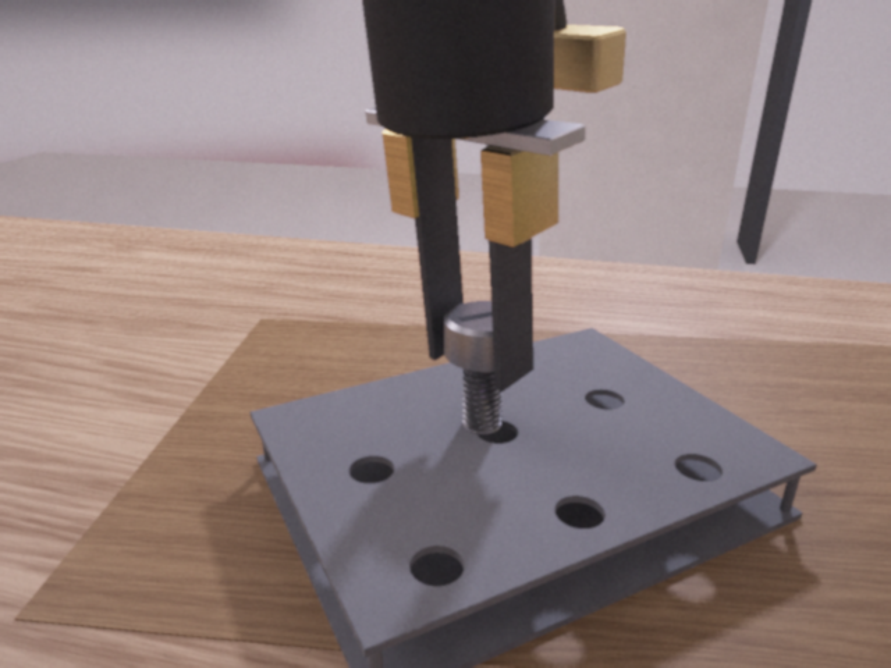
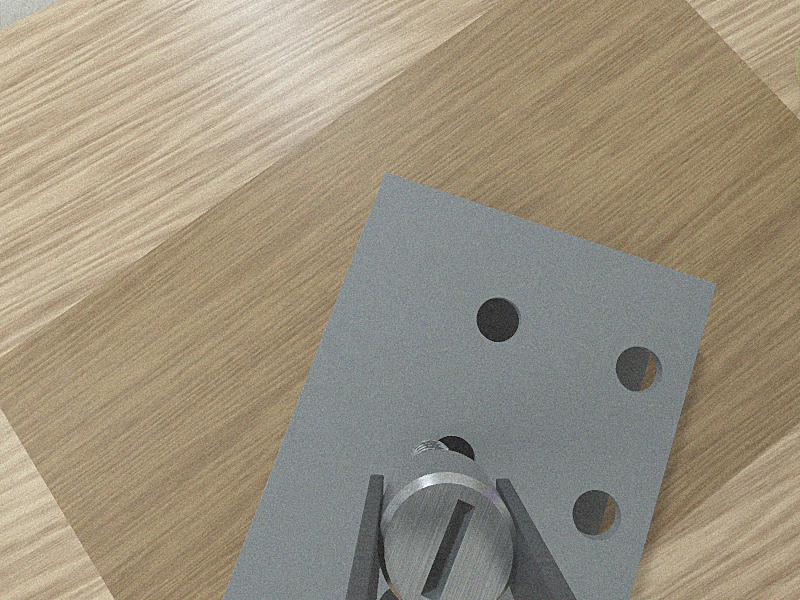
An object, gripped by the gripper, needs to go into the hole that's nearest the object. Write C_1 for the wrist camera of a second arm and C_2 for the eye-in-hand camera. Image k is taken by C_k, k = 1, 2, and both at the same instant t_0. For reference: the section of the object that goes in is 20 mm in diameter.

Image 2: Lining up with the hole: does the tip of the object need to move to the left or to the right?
right

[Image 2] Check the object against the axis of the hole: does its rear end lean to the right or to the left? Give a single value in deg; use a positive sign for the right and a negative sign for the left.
0
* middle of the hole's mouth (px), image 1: (497,431)
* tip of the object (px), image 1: (482,424)
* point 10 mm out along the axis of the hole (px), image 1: (497,414)
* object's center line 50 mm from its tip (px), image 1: (484,335)
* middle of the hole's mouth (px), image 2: (452,459)
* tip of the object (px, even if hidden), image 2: (431,461)
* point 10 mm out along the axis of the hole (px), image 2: (455,469)
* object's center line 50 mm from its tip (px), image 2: (443,527)
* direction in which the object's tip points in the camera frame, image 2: [0.02, 0.10, 0.99]
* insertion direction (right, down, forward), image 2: [0.02, 0.10, 0.99]
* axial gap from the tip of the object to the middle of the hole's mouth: 0 mm
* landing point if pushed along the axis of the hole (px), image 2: (431,460)
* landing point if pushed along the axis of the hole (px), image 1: (481,424)

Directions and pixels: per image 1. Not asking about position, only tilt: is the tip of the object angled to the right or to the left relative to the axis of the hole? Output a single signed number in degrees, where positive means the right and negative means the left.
0
